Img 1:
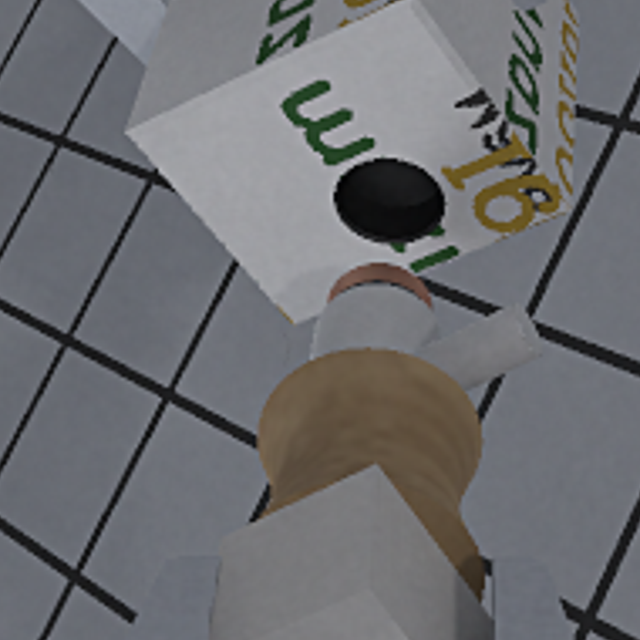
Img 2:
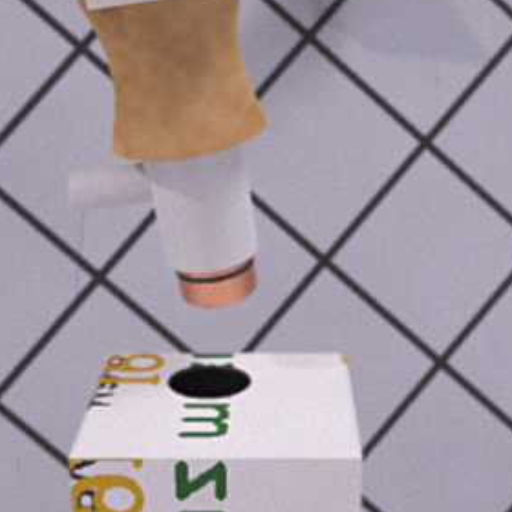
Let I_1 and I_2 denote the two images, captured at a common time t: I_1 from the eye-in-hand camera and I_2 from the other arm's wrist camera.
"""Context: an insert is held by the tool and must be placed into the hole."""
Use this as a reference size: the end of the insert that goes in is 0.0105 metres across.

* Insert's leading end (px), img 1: (379, 305)
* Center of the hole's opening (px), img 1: (389, 202)
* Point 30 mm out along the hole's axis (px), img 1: (357, 412)
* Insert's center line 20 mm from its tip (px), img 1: (371, 426)
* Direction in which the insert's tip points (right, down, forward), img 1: [0.00, -0.46, 0.89]
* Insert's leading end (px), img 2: (219, 290)
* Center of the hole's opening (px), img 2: (209, 381)
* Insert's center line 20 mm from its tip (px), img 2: (192, 150)
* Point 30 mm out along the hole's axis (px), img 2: (204, 166)
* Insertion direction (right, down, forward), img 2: [0.00, 0.94, 0.34]
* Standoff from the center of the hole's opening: 12.3 mm
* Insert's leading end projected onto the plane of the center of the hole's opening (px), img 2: (221, 372)
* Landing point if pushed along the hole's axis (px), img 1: (391, 225)
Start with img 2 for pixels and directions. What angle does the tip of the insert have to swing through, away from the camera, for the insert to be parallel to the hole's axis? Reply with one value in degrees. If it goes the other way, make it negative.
-6
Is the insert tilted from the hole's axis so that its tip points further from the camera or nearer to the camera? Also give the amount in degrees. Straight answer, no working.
6 deg further
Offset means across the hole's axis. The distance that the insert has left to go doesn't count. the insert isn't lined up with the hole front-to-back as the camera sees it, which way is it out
back, away from the camera
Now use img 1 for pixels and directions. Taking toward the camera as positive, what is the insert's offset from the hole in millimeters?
-3.1 mm
